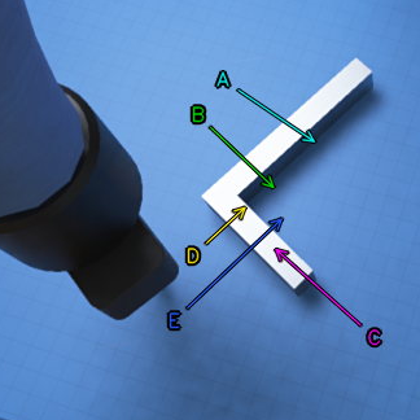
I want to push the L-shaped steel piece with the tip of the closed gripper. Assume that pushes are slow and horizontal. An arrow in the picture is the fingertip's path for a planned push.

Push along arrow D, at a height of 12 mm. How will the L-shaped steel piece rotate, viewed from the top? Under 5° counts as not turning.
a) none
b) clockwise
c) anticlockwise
a
